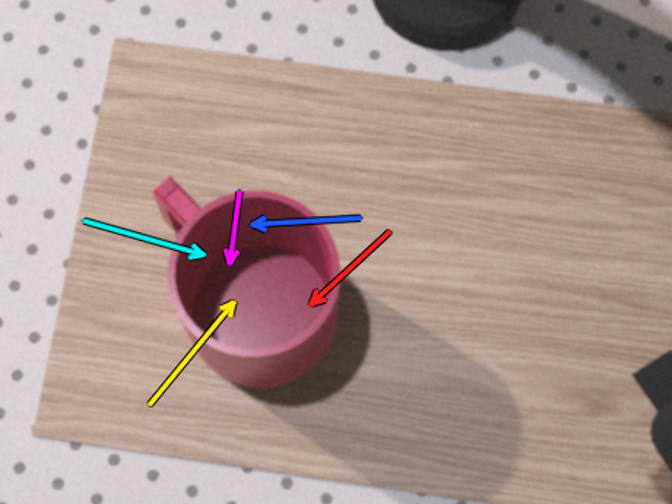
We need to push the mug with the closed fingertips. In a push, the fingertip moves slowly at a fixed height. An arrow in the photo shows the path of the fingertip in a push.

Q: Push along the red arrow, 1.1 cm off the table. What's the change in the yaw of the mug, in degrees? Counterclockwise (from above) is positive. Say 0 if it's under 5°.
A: -16
